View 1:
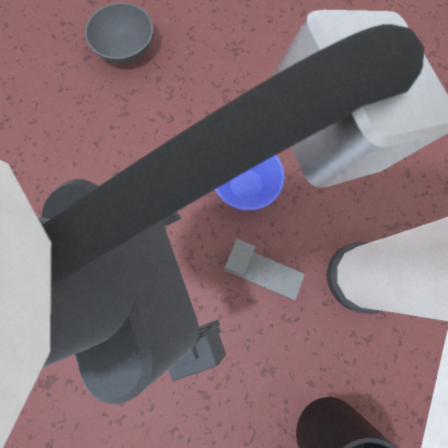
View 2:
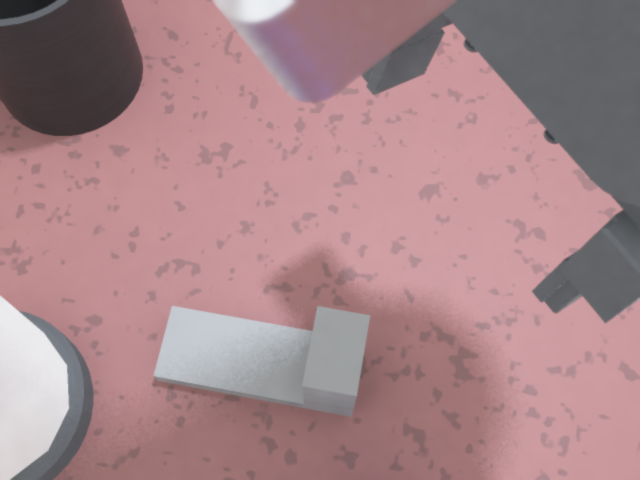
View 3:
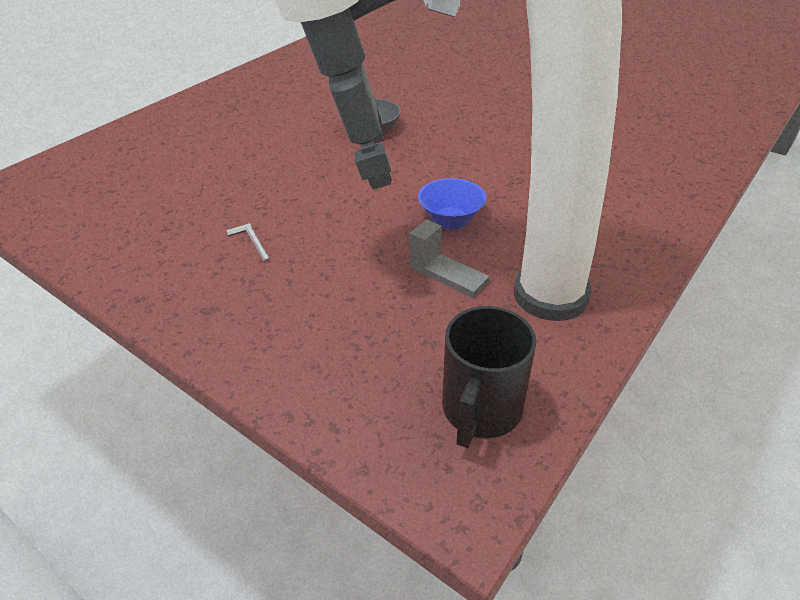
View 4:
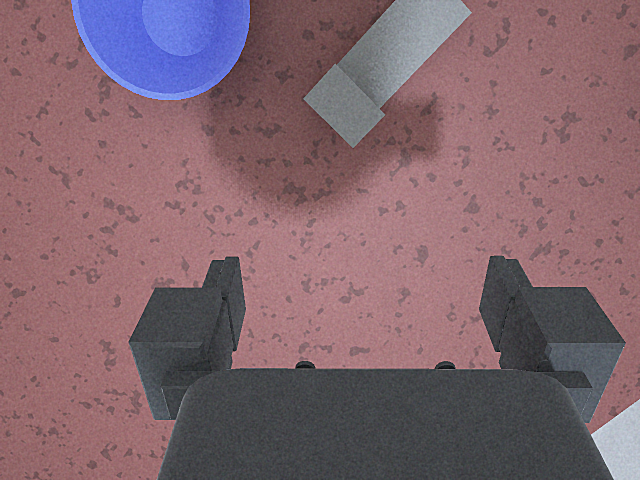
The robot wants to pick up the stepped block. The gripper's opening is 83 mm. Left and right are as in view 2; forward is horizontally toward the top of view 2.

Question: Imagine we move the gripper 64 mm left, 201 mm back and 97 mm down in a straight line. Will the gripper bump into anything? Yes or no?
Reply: No
